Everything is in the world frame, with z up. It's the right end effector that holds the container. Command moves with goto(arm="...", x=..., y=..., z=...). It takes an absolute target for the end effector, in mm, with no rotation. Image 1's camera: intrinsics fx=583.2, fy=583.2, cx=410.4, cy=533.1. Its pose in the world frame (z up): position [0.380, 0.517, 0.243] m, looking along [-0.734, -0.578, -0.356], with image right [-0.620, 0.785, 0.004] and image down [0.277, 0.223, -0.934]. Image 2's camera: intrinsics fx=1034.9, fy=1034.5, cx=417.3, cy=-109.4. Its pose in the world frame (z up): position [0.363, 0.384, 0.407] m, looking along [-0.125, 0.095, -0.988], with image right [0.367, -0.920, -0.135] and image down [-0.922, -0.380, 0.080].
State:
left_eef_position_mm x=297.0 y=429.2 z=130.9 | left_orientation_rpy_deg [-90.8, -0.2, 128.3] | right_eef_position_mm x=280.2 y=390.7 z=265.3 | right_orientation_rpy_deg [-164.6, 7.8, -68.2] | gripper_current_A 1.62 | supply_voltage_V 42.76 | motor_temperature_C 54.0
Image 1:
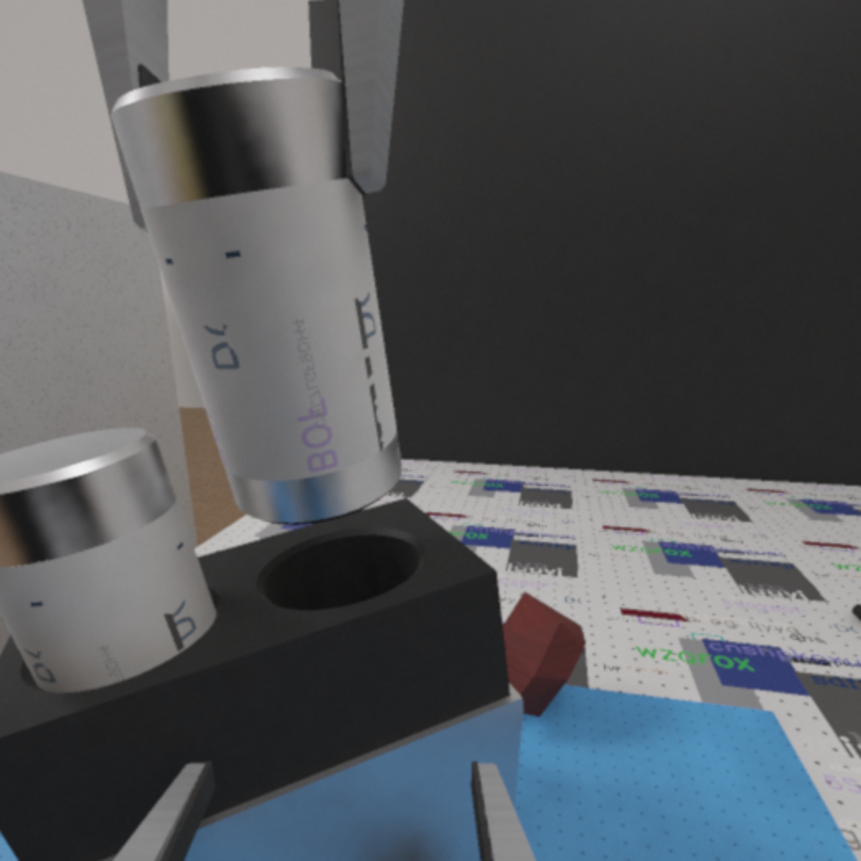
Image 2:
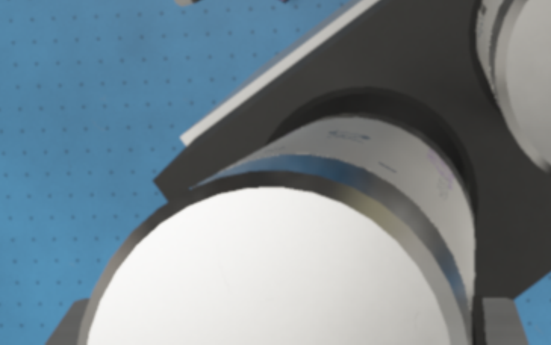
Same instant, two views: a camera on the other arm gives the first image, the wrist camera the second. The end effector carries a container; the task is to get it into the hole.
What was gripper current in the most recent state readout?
1.62 A

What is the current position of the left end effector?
x=297.0 y=429.2 z=130.9

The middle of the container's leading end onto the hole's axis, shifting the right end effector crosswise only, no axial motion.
goto(arm="right", x=279.1, y=390.3, z=265.4)
